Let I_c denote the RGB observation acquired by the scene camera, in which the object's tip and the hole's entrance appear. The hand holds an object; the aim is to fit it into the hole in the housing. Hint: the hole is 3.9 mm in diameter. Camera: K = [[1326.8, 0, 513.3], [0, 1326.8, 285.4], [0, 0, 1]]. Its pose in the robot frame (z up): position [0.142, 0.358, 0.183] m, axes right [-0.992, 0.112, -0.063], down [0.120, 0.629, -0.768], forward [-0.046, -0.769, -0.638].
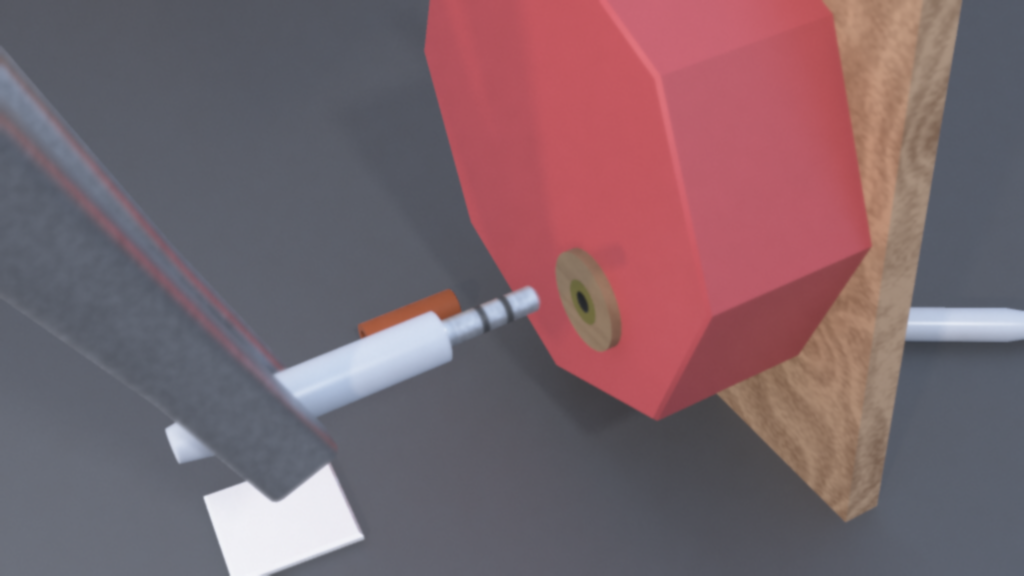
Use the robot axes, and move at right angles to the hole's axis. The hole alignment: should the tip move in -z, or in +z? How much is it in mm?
-z, 31.2 mm

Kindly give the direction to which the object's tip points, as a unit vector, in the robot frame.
[-0.92, -0.39, 0.00]

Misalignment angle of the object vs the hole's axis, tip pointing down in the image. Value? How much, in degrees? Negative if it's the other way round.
0

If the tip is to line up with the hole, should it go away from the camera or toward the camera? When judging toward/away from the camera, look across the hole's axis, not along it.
Away

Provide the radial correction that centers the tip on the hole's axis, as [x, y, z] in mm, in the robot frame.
[10.6, -25.3, -31.2]

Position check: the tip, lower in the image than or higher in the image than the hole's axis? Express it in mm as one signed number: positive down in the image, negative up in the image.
-3.3

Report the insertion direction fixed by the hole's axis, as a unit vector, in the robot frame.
[-0.92, -0.39, 0.00]

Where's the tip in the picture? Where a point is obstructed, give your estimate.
(535, 296)

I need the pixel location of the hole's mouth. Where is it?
(582, 302)

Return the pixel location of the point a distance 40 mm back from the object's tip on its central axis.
(246, 415)

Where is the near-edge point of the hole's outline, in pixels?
(587, 300)

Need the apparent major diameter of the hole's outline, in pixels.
23 px

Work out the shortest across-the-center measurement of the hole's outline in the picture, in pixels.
9 px

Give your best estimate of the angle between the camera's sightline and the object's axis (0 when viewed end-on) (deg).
69°

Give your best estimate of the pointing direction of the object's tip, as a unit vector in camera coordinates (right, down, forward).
[0.87, -0.35, 0.34]

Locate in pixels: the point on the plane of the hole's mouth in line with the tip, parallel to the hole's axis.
(681, 237)
